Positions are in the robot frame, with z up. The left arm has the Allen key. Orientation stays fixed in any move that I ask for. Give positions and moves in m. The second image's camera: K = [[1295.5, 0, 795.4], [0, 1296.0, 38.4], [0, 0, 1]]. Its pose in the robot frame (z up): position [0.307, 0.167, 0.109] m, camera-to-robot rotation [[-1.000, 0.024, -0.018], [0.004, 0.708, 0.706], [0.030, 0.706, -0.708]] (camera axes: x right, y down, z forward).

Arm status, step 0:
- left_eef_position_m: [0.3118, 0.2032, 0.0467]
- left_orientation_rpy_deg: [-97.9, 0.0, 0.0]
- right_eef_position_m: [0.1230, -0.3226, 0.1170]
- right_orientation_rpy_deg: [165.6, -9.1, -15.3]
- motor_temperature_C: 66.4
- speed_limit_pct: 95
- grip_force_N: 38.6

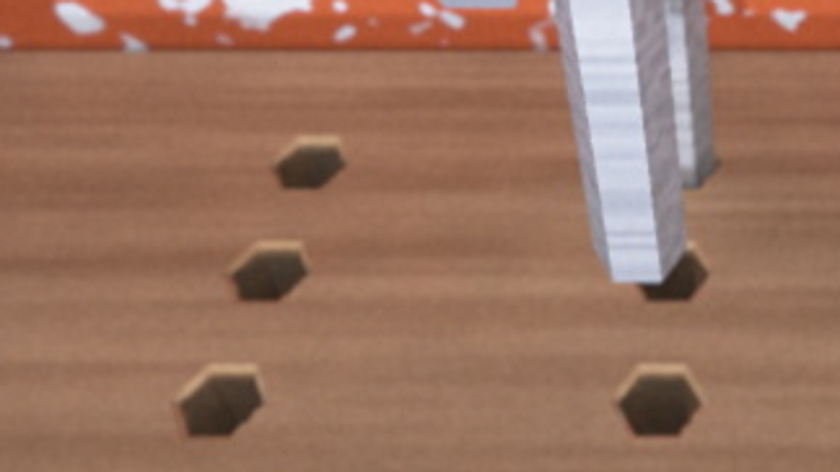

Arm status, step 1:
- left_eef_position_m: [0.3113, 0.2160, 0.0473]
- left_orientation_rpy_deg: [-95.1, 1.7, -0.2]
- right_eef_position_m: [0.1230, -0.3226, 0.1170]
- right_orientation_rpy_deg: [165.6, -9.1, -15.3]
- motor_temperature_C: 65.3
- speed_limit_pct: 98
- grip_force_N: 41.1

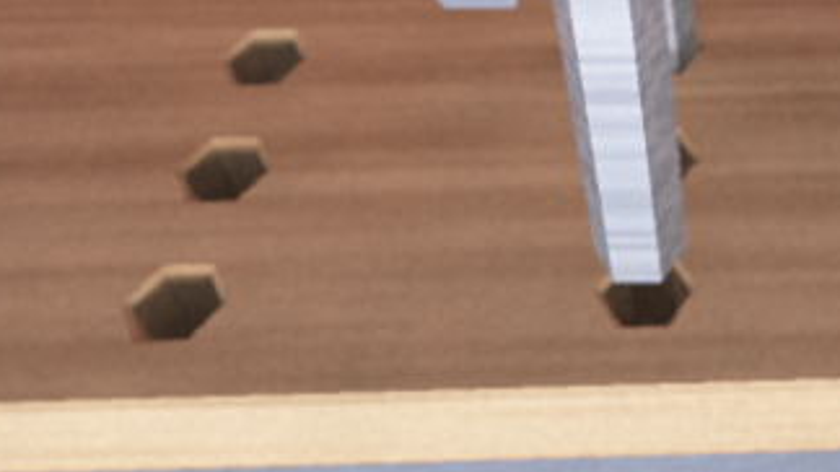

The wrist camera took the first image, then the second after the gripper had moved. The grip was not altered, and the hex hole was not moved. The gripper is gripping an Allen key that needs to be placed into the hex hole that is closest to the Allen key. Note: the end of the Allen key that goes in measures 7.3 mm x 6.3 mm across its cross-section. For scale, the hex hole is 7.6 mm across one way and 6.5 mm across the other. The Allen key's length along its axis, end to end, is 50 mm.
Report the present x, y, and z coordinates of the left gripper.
[0.3113, 0.2160, 0.0473]
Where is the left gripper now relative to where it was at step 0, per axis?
[-0.0005, 0.0128, 0.0006]
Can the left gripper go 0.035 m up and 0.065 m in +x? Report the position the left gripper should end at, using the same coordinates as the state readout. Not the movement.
[0.3763, 0.2160, 0.0823]
